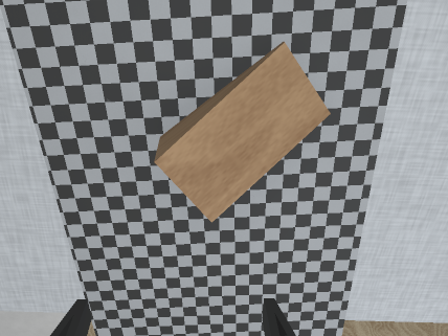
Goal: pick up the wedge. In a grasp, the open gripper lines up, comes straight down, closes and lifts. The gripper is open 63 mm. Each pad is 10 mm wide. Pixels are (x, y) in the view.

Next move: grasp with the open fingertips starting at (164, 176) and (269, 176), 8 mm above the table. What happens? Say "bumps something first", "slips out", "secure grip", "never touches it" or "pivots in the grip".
slips out
